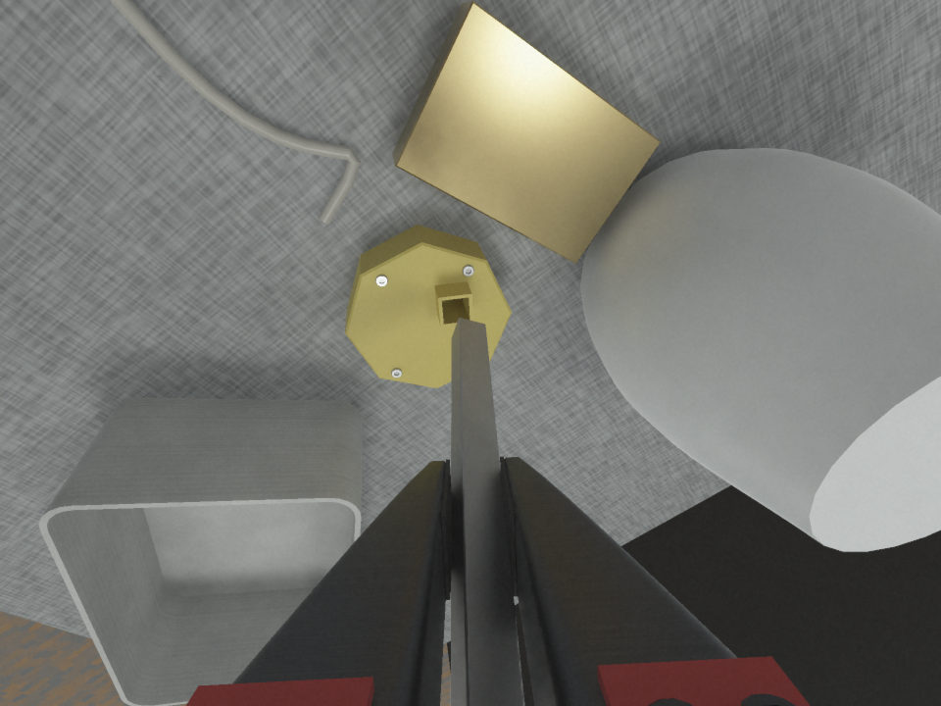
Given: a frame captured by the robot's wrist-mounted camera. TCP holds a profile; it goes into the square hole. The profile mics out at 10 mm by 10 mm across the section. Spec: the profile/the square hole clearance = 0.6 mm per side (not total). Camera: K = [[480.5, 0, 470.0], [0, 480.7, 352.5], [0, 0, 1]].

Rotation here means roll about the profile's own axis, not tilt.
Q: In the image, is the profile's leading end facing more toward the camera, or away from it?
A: Away

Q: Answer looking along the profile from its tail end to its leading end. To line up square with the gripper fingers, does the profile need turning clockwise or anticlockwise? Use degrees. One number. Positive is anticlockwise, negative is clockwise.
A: 20

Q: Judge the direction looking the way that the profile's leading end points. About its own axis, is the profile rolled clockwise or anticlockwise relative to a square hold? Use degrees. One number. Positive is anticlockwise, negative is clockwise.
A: -20

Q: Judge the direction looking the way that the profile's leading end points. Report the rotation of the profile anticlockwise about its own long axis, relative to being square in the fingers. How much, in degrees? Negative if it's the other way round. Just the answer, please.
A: -20
